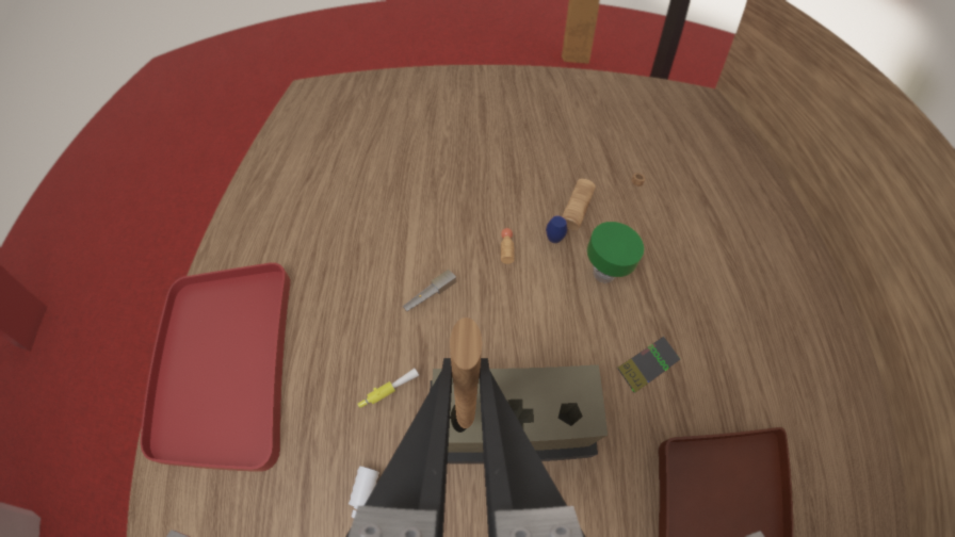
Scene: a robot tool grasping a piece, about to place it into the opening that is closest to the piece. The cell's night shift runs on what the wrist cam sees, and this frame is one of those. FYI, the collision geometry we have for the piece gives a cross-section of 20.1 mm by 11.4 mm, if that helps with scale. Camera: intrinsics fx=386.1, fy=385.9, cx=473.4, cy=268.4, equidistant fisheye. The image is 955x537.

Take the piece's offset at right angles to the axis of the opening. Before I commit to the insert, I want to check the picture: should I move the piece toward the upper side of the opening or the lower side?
Move it toward the upper side in the picture.
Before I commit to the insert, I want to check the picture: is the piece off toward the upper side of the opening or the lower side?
It's off toward the lower side in the picture.
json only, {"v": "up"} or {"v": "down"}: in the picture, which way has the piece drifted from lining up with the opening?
{"v": "down"}
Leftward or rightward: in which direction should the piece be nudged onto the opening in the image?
Leftward
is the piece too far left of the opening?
no
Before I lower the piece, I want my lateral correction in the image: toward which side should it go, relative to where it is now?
The left.
